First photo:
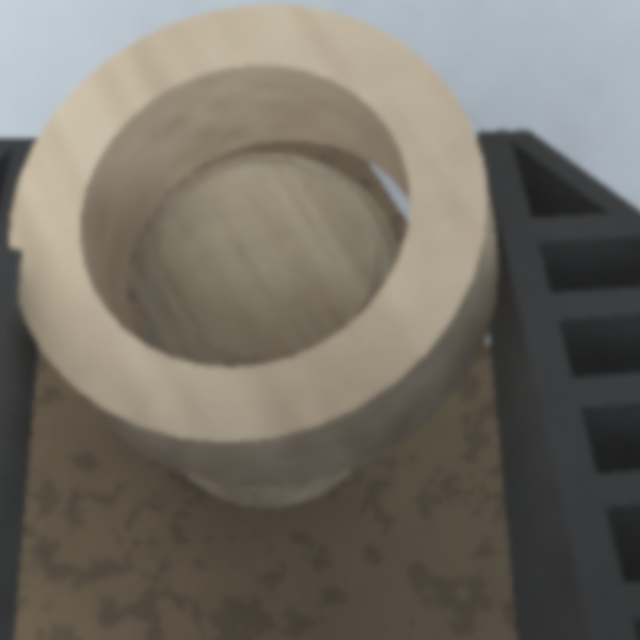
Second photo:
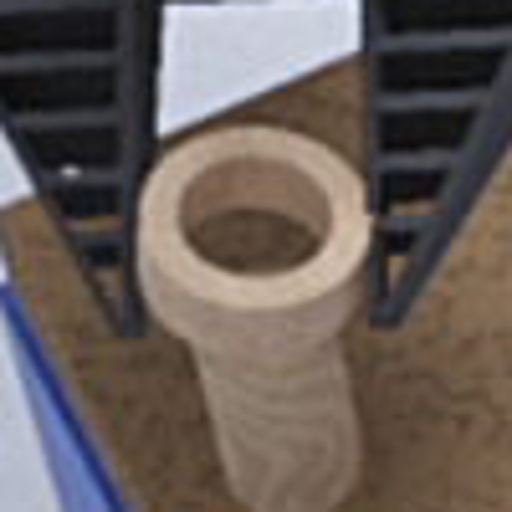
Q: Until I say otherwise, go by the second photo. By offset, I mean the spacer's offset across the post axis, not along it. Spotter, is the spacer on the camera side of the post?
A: No

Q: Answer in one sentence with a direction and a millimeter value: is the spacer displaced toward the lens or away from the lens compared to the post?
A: It is displaced 3.7 mm away from the lens.

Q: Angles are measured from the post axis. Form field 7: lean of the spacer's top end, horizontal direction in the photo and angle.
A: Right, 11°

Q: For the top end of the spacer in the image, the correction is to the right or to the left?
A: left

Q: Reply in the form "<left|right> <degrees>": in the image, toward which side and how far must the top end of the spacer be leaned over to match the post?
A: left 11
